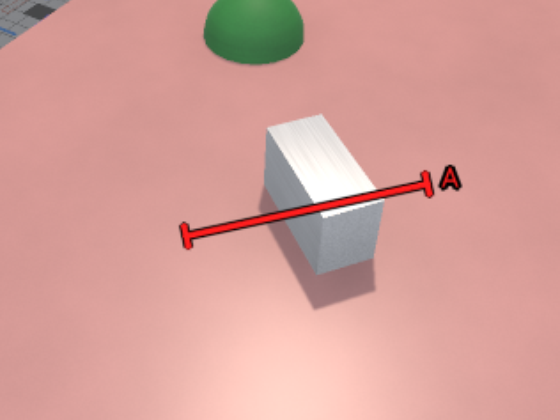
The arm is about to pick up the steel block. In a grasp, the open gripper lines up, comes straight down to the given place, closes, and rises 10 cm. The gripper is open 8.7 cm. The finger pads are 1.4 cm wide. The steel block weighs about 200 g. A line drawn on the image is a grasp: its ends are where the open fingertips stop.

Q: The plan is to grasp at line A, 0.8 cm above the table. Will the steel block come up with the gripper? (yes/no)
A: yes
